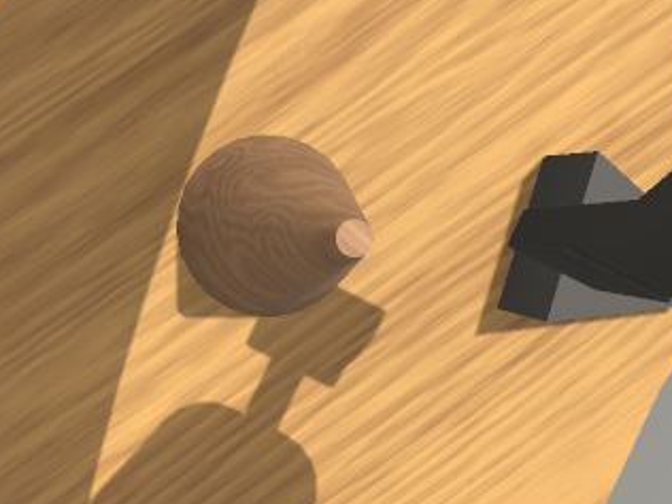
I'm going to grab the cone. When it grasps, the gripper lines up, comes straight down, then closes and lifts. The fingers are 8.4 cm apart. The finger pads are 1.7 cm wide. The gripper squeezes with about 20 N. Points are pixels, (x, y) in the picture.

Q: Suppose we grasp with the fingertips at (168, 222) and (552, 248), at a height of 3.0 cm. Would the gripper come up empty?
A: No
